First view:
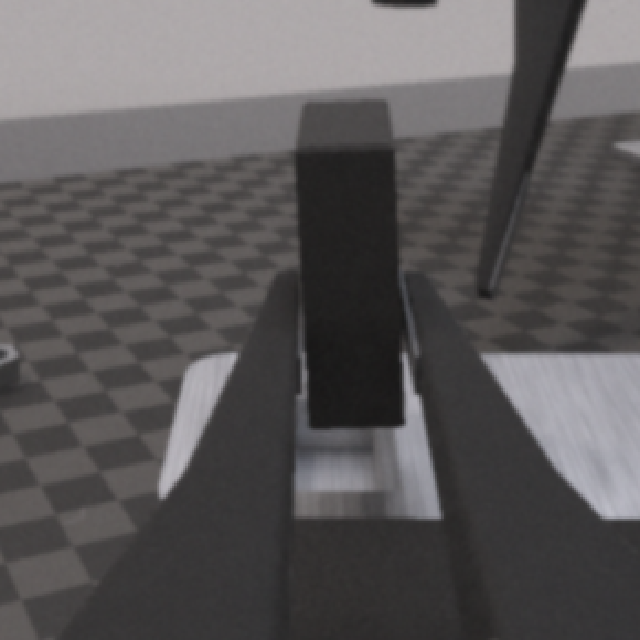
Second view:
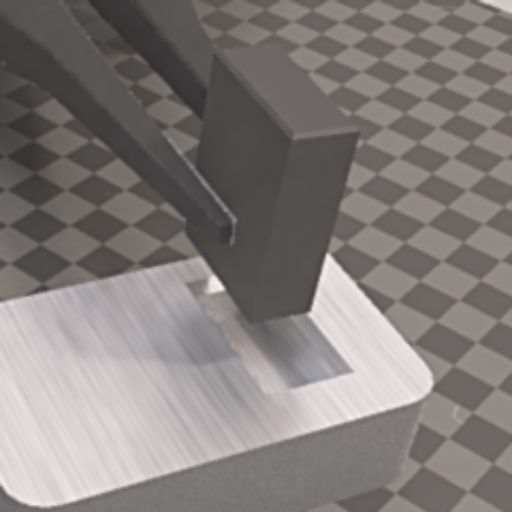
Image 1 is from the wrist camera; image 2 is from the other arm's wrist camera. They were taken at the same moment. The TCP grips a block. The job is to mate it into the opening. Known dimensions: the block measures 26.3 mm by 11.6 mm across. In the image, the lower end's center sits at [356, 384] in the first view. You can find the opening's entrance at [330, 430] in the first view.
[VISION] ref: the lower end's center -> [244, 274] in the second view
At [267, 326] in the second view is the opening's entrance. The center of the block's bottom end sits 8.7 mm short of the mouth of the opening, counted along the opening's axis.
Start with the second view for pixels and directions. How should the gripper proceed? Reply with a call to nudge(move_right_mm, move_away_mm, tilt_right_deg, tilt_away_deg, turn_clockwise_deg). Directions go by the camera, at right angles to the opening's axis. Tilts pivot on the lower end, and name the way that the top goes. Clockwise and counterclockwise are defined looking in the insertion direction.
nudge(5.4, -2.1, -2, -2, -2)
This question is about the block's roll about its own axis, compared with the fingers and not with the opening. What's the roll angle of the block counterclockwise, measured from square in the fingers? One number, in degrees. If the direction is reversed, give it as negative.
-2
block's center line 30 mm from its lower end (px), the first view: [346, 158]
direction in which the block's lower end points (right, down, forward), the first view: [0.05, 0.99, 0.15]
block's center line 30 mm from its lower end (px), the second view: [279, 115]
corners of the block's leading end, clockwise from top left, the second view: [188, 237], [239, 229], [304, 313], [250, 323]
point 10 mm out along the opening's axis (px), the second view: [276, 281]
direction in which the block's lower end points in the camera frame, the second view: [-0.11, 0.67, 0.73]
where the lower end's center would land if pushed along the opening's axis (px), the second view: [238, 313]
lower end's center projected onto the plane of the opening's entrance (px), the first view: [355, 447]
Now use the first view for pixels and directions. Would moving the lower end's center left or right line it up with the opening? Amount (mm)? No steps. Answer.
left, 3.4 mm
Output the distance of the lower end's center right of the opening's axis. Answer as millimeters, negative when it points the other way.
3.4
